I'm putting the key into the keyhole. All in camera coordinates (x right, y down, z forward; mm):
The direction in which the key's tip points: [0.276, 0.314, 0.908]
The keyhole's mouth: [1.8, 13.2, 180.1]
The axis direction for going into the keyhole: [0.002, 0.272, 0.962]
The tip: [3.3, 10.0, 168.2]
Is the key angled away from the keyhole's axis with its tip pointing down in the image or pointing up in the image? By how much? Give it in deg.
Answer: 3° down
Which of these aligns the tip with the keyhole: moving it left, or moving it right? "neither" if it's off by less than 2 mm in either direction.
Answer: neither
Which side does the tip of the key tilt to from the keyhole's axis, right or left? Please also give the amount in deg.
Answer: 16° right
